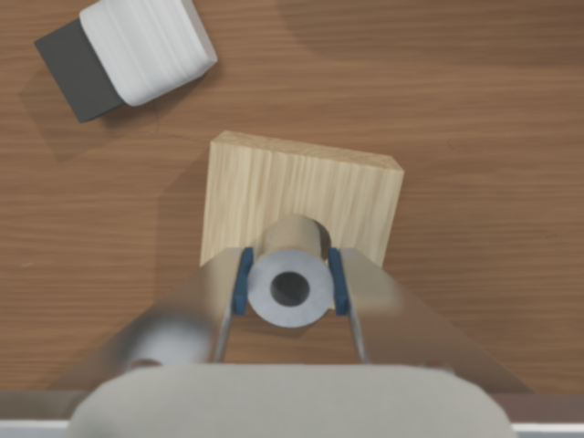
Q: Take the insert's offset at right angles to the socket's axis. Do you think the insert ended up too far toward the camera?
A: Yes
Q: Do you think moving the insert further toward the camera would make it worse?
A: Yes
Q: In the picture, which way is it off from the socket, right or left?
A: left
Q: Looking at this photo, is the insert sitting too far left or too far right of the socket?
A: It's sitting too far left.
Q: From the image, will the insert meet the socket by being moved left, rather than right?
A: No
